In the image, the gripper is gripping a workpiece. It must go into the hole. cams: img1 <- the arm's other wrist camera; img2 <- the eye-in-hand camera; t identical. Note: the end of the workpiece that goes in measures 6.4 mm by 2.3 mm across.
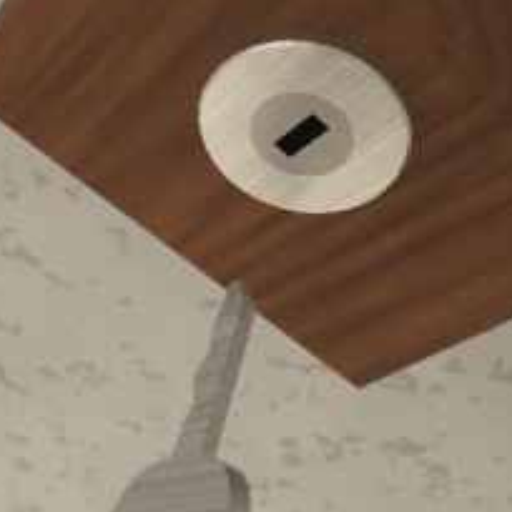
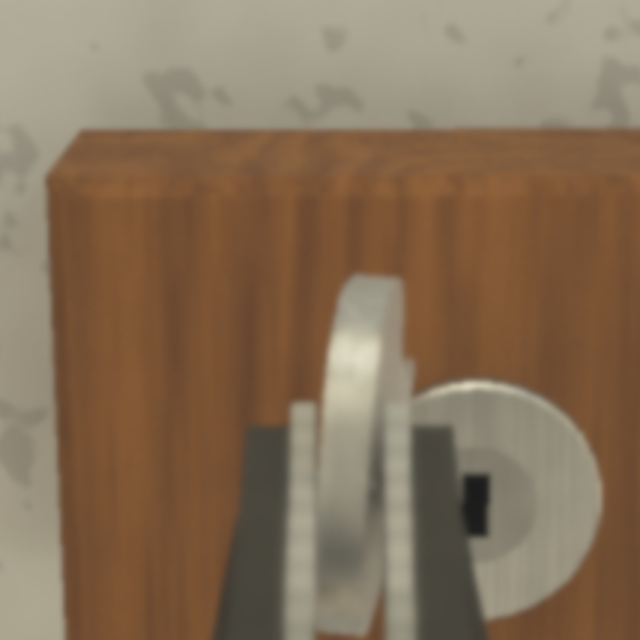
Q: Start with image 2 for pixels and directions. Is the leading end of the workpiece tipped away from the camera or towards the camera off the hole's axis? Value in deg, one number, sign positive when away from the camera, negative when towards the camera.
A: 10

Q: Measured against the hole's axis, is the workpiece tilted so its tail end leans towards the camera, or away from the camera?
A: Towards

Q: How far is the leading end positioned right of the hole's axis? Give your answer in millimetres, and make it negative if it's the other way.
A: -5.0

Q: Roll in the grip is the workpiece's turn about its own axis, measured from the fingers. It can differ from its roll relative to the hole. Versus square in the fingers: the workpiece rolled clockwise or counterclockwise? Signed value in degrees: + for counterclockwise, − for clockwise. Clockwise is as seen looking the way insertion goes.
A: -4

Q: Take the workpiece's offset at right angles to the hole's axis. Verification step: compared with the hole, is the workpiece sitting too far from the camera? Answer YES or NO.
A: NO

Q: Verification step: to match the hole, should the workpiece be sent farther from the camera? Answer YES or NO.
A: YES

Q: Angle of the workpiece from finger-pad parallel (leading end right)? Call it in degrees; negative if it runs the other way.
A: 6

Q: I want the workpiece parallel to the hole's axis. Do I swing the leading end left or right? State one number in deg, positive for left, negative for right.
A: 5

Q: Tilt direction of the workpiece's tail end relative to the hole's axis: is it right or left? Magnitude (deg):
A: Left, 5 degrees
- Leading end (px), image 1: [240, 286]
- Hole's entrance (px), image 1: [301, 135]
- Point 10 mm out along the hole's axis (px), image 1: [283, 195]
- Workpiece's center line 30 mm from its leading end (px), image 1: [178, 502]
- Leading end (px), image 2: [401, 368]
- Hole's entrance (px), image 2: [475, 505]
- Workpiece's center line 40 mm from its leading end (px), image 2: [357, 458]
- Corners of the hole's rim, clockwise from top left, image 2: [461, 472], [490, 472], [489, 537], [460, 537]
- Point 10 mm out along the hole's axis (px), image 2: [483, 546]
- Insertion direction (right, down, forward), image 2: [-0.01, -0.24, 0.97]
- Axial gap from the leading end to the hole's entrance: 8.8 mm
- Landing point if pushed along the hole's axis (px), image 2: [398, 340]
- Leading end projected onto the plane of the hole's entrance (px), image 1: [255, 237]
